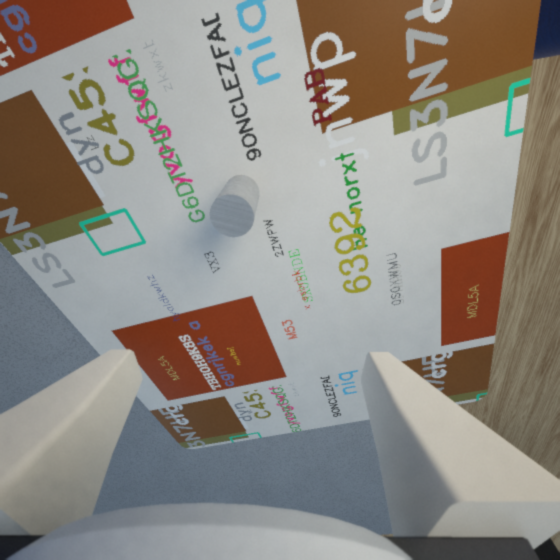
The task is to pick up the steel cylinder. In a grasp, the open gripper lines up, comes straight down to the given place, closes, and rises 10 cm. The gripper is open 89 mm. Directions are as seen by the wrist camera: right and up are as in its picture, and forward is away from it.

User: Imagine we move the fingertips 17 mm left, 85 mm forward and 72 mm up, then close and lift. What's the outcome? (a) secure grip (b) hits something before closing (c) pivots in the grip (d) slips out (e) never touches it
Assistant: a

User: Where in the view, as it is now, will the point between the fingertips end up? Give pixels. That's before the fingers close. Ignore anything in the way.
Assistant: [238, 225]

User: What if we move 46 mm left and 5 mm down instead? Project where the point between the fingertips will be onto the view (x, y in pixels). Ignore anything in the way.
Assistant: [133, 379]

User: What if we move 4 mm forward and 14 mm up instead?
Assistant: [252, 328]

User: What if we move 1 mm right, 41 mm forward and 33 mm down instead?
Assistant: [261, 403]

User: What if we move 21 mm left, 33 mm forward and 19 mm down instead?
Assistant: [215, 382]
